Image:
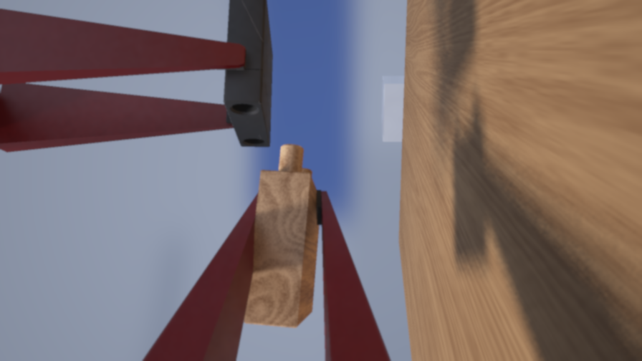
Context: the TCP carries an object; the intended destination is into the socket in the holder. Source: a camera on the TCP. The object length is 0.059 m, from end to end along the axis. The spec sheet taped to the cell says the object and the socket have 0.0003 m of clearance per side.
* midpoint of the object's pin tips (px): x=298, y=159
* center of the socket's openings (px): x=249, y=127
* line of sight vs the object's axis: 76.4°
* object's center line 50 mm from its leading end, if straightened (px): x=296, y=292
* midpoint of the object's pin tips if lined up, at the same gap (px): x=248, y=157
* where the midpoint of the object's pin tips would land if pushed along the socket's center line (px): x=298, y=129
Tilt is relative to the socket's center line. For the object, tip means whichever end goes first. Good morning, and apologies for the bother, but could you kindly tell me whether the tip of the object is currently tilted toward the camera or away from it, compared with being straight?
Toward
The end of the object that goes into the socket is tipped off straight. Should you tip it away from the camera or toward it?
away
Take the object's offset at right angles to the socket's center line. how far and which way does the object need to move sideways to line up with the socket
19.1 mm left
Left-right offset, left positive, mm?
-19.1 mm
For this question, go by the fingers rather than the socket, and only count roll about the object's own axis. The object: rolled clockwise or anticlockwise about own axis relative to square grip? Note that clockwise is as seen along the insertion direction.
anticlockwise
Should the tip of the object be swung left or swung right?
It should be swung left.
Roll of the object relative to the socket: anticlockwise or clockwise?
anticlockwise
